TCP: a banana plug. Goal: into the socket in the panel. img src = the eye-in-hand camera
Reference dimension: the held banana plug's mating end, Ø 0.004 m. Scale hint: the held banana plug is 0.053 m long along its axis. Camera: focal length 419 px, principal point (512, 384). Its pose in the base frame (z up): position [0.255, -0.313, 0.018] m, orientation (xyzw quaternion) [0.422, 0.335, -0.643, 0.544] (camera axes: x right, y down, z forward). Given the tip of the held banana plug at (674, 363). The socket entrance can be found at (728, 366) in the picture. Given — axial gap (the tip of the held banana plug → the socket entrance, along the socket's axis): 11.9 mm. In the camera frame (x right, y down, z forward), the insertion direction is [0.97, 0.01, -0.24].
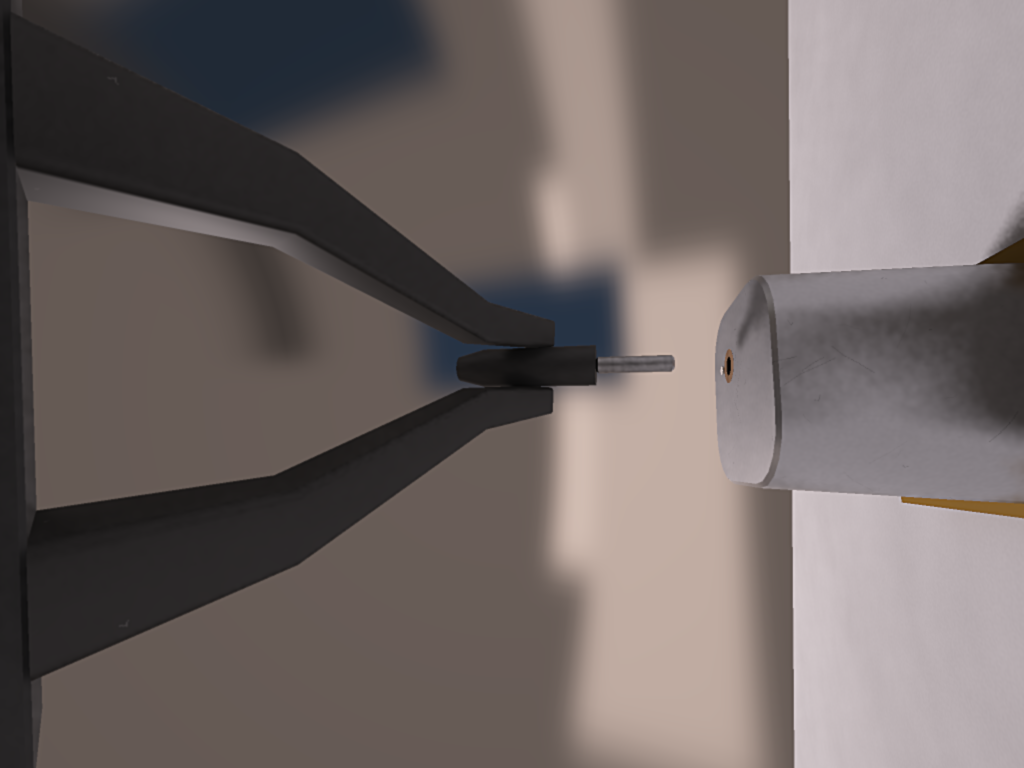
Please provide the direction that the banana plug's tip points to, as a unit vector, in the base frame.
[-0.02, -0.18, -0.98]

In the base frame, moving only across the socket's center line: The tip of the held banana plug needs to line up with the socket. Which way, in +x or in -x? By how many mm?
+x, 0.6 mm

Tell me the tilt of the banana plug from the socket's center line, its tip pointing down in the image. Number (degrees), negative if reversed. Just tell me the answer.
-1

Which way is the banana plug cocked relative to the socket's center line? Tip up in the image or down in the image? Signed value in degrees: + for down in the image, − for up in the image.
-1

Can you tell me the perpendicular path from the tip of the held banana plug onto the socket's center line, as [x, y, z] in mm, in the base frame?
[0.6, -0.6, 0.1]
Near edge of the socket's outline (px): (731, 366)
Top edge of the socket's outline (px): (729, 356)
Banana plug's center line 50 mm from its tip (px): (472, 368)
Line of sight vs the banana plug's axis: 83°
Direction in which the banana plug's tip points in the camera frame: [0.97, -0.02, -0.25]
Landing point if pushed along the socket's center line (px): (729, 362)
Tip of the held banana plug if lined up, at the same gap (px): (673, 366)
